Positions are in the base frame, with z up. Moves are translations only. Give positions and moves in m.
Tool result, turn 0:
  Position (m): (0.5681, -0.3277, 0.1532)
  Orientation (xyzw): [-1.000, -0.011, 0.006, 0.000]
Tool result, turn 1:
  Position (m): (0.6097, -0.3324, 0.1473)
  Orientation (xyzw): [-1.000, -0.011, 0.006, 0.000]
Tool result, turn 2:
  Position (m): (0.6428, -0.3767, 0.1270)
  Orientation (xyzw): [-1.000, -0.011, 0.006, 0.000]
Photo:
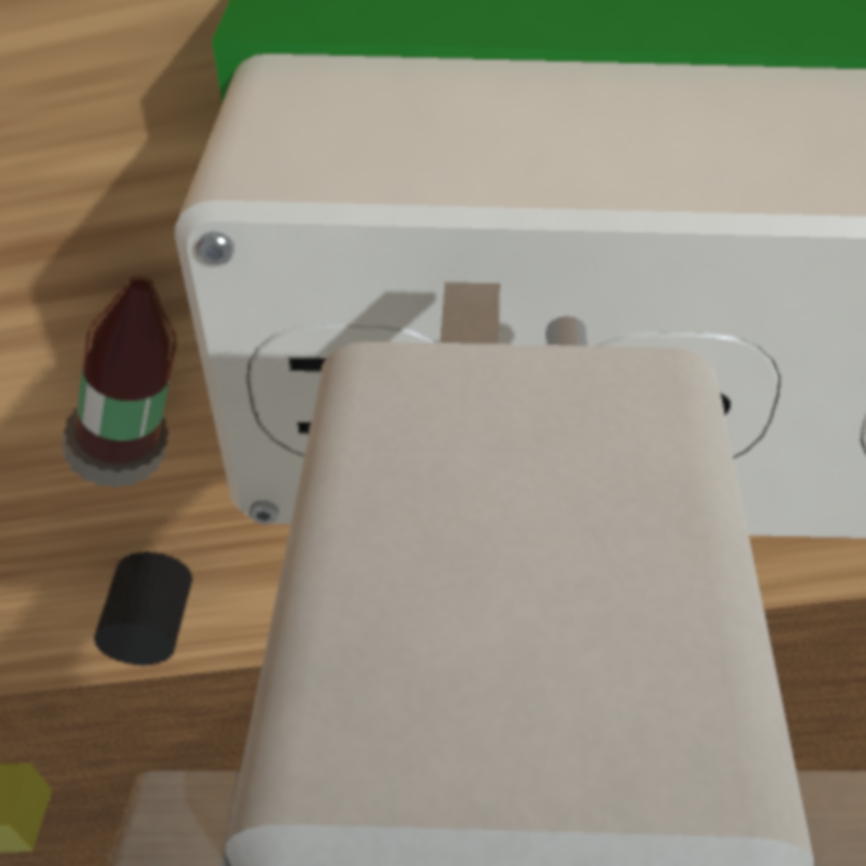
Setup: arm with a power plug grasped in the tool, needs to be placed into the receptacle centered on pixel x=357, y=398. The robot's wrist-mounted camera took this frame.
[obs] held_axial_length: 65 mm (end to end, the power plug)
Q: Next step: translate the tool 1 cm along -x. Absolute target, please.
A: (0.6328, -0.3767, 0.1270)
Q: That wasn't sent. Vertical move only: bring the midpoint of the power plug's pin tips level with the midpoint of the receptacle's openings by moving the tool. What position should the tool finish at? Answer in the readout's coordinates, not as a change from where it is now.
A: (0.6428, -0.3767, 0.1184)
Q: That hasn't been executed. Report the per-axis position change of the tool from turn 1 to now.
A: (0.0331, -0.0443, -0.0203)
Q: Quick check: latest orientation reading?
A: [-1.000, -0.011, 0.006, 0.000]
